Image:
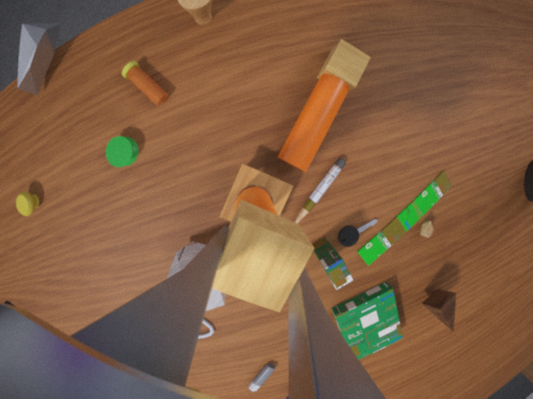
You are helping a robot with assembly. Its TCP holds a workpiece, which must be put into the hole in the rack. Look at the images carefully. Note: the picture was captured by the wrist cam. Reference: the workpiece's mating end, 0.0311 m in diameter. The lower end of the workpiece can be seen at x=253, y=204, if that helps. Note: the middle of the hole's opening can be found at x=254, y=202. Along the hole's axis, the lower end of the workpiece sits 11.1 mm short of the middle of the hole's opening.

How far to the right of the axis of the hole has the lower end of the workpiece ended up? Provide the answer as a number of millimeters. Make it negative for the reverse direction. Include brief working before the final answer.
Tip at x=253, y=204, hole at x=254, y=202
Gap along the axis ≈ 11.1 mm
Pushed straight in, it lands at x=253, y=202
Its miss has a component of 1.1 px left
Scale that way ≈ 1.08 px/mm
Offset = 1.1 / 1.08 = 1.0 mm
So: -1.0
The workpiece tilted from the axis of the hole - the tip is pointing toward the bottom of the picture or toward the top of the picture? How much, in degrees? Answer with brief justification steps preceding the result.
Tip at x=253, y=204
50 mm back along its center line: x=255, y=218
If it were straight, that would be at x=254, y=218
The difference has a component of 0.1 px toward the bottom of the picture
At about 1.36 px/mm, that's 0.1 / 1.36 = 0.1 mm
Its back end leans asin(0.1 / 50) = 0° that way
So: 0°
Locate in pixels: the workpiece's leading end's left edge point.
x=236, y=204
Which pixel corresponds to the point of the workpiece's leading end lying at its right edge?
x=271, y=204
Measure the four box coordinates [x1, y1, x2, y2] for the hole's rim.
[236, 184, 273, 220]
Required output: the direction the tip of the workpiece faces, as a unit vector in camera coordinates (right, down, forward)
[-0.06, -0.18, 0.98]
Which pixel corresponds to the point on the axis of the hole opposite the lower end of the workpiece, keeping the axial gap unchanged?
x=255, y=205
